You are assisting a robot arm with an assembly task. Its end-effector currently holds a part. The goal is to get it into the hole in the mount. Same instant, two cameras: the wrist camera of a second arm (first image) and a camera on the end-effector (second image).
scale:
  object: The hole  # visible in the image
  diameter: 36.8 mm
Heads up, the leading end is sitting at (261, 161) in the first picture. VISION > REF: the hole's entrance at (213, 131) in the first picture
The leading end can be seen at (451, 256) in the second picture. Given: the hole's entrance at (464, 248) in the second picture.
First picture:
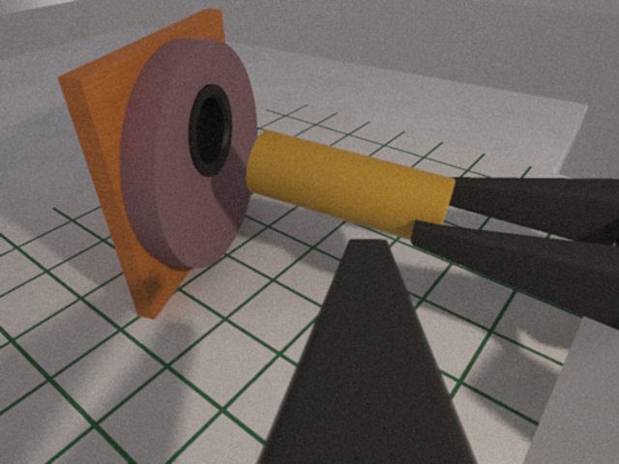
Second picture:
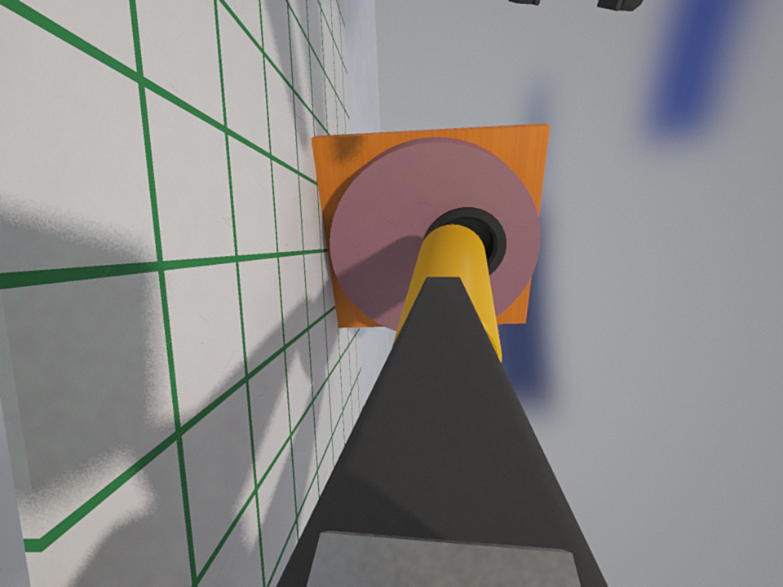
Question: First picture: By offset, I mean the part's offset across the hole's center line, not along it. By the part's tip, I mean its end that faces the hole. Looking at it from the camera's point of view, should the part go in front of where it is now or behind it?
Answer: behind
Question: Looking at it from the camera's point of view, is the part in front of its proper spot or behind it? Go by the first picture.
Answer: front
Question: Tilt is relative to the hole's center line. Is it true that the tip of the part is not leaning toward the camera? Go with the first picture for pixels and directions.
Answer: Yes
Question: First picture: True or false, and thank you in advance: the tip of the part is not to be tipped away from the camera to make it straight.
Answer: True
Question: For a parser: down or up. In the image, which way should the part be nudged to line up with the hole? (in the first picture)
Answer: up
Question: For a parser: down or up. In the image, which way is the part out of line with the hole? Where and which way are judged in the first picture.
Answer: down
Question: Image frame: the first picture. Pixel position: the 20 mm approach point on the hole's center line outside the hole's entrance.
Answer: (246, 135)
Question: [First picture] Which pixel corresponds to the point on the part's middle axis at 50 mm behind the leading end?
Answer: (347, 185)
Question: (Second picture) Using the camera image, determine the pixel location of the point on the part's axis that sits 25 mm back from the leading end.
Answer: (450, 273)
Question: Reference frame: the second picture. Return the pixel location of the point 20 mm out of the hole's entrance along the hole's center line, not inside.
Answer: (468, 261)
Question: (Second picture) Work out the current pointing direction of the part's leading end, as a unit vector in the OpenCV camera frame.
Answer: [0.15, -0.41, 0.90]
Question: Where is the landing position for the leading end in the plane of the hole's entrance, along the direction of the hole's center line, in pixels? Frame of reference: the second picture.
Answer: (447, 235)
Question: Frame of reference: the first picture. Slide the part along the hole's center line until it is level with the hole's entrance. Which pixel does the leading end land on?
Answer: (209, 155)
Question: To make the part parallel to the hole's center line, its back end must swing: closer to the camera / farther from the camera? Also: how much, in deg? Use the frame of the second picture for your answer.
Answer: Farther, 7°
